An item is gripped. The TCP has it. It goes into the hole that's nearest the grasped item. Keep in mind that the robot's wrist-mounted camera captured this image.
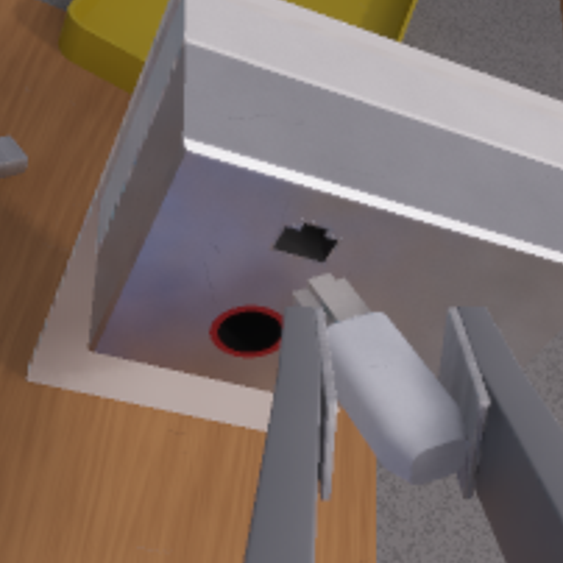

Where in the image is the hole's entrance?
(305, 244)
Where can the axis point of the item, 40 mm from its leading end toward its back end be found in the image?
(414, 427)
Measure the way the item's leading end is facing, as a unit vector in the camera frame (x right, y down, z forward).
[-0.38, -0.60, 0.70]
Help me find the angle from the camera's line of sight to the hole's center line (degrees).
45°
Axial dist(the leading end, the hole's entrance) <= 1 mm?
no
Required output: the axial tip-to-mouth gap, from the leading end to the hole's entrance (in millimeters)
15.6 mm
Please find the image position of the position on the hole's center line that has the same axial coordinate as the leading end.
(309, 298)
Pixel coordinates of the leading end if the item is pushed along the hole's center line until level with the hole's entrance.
(312, 242)
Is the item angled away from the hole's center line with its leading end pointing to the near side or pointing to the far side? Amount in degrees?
far side, 7°
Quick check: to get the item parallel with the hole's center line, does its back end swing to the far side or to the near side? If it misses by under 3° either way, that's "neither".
far side
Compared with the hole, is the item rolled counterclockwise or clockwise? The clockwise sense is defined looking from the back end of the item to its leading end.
counterclockwise
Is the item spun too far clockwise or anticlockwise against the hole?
anticlockwise
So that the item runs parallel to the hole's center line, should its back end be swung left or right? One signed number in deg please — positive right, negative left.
-22
